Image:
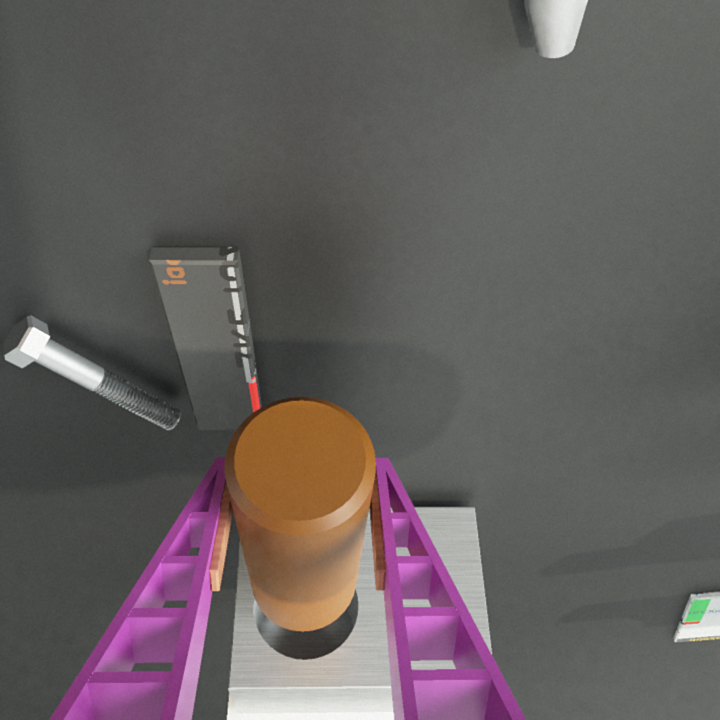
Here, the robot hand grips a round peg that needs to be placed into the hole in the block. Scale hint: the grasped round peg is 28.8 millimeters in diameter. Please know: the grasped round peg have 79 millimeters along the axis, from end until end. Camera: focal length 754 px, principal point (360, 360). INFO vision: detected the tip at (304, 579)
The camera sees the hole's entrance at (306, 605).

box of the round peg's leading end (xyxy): [259, 536, 348, 624]
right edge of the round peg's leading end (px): (348, 576)
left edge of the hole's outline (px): (253, 607)
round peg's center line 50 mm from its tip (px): (302, 513)
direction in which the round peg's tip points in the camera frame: [-0.05, 0.54, 0.84]
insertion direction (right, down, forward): [-0.05, 0.59, 0.81]
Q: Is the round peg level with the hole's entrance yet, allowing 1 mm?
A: no
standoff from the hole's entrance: 13 mm
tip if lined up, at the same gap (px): (305, 590)
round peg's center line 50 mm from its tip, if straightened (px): (302, 499)
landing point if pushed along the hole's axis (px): (304, 594)
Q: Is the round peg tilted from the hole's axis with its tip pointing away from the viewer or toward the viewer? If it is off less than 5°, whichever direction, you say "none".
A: none
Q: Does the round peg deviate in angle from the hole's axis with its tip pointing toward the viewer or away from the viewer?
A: away
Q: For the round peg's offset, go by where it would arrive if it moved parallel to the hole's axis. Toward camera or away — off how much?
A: 3 mm away from the camera.
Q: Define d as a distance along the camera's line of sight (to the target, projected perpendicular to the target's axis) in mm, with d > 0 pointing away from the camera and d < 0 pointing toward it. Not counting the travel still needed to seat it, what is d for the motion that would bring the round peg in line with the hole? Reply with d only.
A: -3
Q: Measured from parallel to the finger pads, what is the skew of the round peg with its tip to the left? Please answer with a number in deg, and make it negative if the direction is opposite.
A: 0
